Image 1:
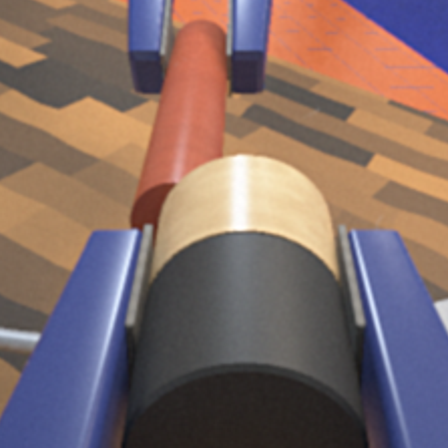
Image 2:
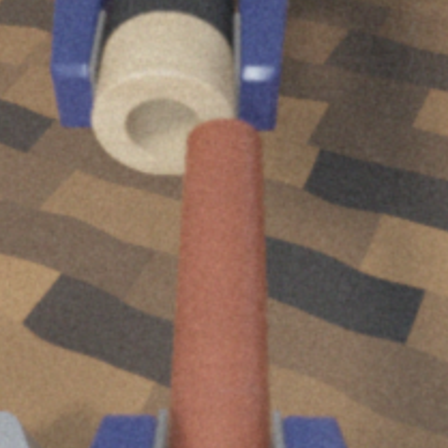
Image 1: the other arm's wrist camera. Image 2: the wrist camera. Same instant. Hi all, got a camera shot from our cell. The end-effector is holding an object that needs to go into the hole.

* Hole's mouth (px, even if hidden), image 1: [245, 228]
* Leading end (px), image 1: [174, 221]
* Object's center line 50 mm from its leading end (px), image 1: [196, 81]
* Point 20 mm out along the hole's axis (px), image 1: [245, 152]
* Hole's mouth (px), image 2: [163, 127]
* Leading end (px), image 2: [223, 145]
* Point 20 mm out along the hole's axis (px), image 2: [155, 217]
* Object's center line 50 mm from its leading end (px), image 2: [219, 432]
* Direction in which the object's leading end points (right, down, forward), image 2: [0.00, -0.76, 0.65]
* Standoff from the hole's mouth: 0.0030 m
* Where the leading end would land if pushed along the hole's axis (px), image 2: [224, 133]
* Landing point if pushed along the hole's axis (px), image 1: [172, 234]
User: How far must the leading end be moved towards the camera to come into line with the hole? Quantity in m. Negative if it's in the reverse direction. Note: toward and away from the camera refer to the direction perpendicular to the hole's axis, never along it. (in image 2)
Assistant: 0.0005
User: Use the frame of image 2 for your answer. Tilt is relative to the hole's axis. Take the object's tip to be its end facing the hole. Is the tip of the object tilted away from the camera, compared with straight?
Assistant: No
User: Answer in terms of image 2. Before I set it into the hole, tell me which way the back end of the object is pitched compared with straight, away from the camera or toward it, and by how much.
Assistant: Away from the camera by 3°
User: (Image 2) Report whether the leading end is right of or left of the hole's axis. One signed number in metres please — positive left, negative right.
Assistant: -0.0104
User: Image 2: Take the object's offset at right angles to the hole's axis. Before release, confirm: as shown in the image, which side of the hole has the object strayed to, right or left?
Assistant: Right
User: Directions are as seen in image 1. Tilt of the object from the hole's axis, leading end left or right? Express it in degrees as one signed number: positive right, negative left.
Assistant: 0
